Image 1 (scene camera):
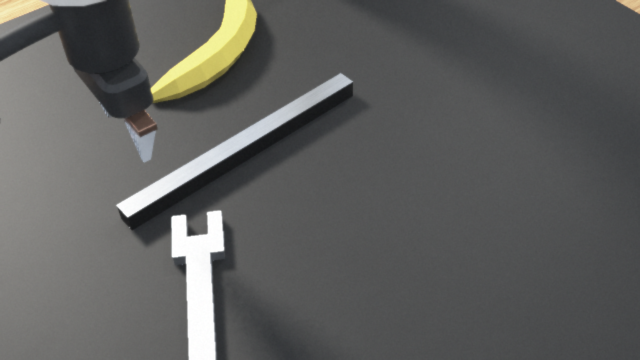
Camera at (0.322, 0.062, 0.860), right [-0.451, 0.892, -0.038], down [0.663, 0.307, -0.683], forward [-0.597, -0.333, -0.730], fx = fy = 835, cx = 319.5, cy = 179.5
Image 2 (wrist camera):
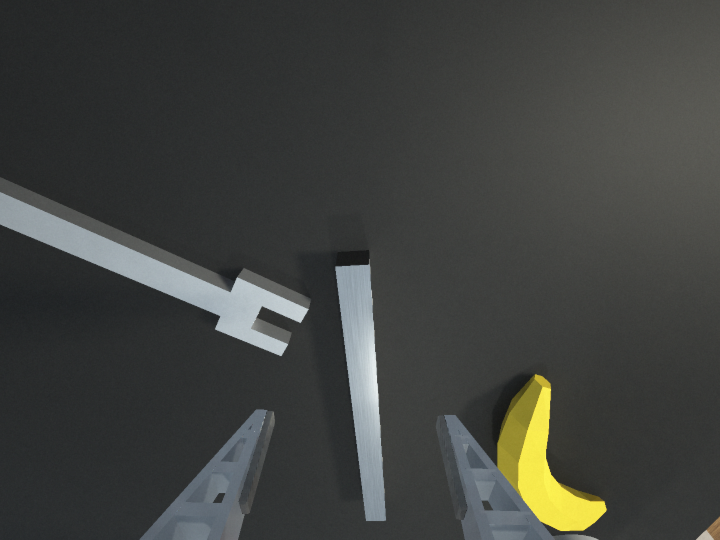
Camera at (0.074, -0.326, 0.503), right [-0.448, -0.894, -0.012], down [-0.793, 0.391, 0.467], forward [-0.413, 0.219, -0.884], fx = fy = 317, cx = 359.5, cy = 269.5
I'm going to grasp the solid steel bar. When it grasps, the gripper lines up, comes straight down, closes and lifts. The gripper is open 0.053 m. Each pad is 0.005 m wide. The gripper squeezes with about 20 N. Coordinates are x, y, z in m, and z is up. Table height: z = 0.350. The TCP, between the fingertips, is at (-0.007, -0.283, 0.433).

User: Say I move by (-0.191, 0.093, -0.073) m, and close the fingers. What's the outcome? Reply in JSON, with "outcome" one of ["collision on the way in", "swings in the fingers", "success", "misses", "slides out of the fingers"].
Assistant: {"outcome": "swings in the fingers"}

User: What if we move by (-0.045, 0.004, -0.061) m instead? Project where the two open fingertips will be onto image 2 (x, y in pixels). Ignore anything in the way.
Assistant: (340, 370) and (435, 373)

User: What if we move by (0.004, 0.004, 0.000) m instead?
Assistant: (258, 411) and (421, 416)

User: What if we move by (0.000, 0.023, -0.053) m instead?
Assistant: (263, 334) and (370, 337)
